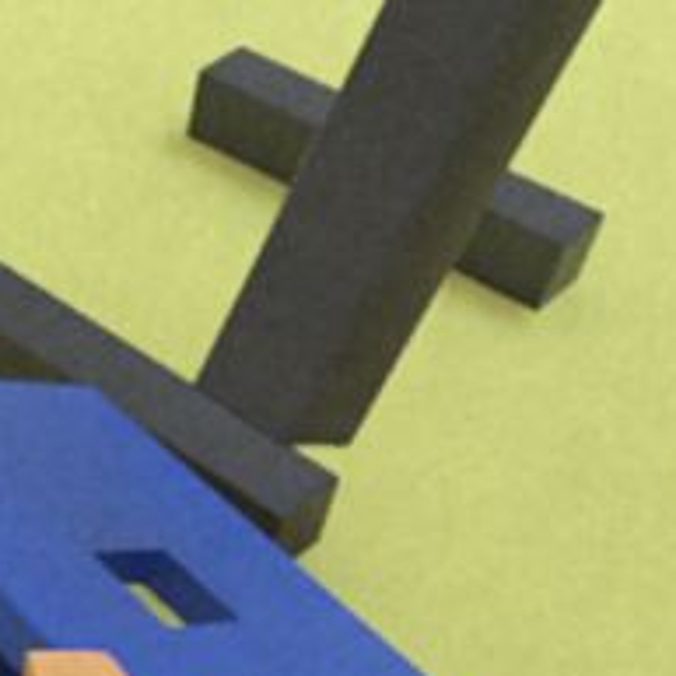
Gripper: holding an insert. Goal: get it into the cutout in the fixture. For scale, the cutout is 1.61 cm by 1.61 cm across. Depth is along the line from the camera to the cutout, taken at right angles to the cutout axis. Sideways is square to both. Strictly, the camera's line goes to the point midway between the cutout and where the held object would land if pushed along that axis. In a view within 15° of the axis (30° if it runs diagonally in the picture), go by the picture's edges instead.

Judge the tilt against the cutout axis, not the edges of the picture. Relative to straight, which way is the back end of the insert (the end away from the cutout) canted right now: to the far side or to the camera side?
Far side

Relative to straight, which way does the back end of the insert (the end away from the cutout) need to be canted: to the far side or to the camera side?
Camera side

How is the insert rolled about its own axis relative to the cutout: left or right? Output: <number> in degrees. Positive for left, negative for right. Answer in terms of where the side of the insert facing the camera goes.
-2

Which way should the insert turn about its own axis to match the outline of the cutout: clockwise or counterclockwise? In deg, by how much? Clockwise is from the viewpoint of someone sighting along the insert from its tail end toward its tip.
Clockwise, 2°

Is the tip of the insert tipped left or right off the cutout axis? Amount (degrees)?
Right, 4°

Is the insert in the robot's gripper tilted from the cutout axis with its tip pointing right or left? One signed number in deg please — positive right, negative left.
4
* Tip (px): (270, 417)
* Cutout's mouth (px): (166, 586)
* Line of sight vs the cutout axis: 67°
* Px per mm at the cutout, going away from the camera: 3.0
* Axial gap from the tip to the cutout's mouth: 25.9 mm
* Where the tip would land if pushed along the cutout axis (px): (165, 585)
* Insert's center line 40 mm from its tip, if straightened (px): (470, 98)
